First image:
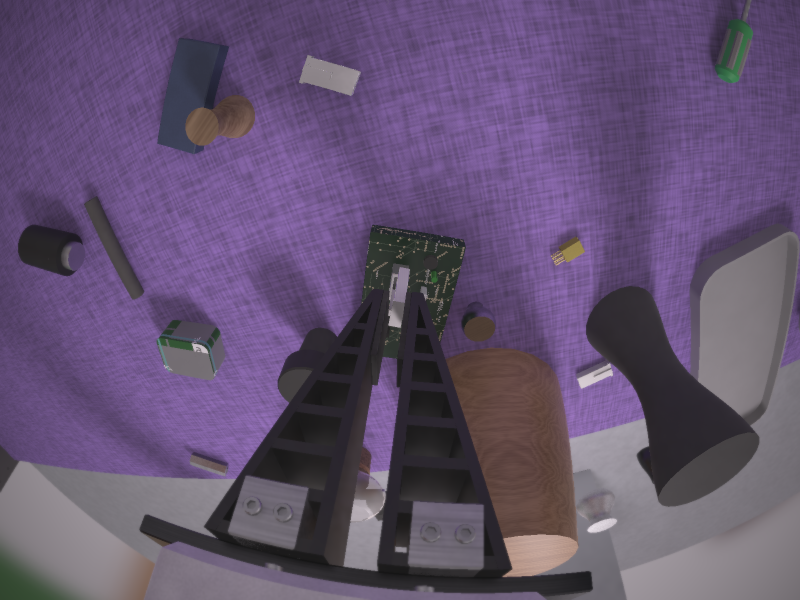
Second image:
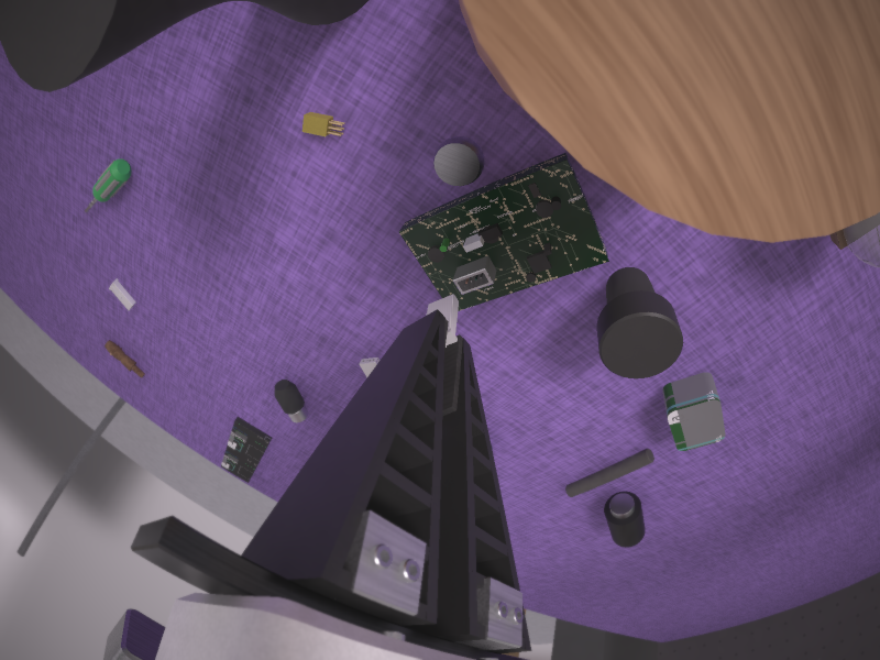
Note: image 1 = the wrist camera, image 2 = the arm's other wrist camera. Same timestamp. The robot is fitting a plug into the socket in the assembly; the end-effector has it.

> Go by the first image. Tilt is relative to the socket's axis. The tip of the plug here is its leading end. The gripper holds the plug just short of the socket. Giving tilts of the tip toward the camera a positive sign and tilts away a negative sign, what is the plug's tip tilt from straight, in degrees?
+7°
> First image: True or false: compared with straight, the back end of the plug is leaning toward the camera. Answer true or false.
false
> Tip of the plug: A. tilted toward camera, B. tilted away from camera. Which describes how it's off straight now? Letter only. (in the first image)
A
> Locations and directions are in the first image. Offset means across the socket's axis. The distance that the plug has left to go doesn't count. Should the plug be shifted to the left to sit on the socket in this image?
Yes
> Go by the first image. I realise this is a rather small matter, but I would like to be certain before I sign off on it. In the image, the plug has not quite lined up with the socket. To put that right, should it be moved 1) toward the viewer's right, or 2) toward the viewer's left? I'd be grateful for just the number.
2
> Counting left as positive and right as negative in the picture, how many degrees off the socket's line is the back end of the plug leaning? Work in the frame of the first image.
3°
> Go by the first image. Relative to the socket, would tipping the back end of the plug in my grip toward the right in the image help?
Yes
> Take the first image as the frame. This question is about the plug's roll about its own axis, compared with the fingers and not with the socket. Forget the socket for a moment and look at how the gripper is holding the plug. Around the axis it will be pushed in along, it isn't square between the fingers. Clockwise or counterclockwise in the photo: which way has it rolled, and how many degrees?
clockwise, 8 degrees
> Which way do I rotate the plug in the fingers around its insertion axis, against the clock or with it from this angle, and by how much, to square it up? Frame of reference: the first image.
Against the clock, 8°
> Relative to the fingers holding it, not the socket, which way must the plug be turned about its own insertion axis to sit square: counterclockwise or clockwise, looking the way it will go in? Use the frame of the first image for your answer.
Counterclockwise
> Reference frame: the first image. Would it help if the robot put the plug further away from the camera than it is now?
Yes
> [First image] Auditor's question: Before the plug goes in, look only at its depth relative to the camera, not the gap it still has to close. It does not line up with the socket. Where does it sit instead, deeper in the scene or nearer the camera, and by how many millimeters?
Nearer the camera, 12 mm
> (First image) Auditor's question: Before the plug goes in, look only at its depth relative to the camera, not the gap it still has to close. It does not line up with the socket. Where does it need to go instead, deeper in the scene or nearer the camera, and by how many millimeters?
Deeper in the scene, 12 mm
